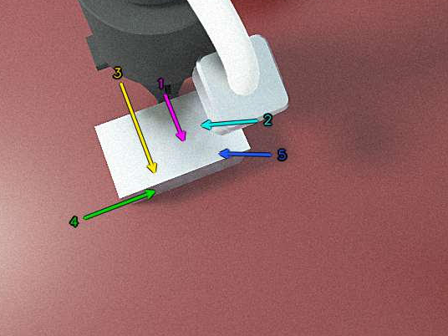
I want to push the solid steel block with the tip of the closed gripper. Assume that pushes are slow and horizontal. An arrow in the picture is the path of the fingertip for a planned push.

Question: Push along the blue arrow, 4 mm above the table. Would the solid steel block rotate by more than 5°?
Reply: No.
